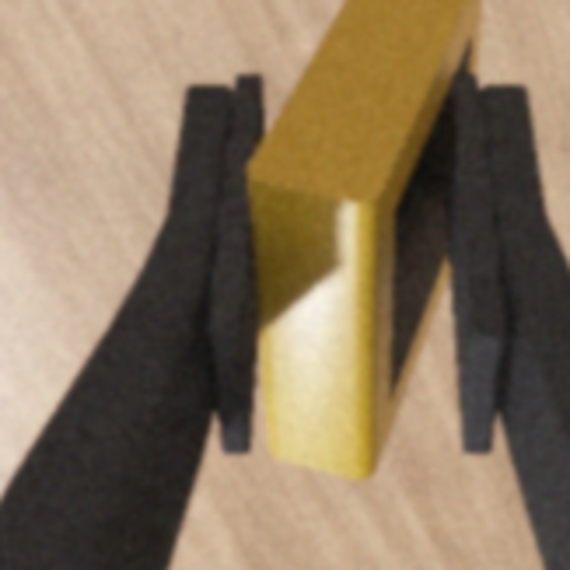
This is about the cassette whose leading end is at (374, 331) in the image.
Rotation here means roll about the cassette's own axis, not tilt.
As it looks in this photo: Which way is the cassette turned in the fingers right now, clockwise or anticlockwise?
Clockwise
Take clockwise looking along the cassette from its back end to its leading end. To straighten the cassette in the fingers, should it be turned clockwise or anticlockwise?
Anticlockwise
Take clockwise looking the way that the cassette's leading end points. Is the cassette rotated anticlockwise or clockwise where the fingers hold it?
Clockwise
